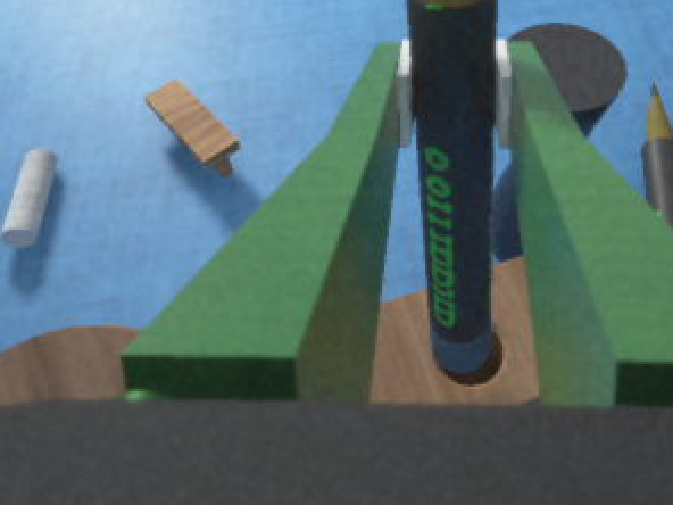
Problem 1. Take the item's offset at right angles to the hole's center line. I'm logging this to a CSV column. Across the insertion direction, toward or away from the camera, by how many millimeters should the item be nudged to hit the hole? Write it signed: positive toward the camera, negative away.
-3.2

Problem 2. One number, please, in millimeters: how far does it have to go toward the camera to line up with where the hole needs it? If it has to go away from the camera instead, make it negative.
-3.2 mm

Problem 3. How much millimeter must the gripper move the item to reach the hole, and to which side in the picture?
2.5 mm to the right

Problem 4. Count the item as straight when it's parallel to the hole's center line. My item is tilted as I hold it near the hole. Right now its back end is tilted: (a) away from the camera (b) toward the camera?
a

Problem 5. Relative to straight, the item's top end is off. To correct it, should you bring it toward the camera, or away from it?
toward
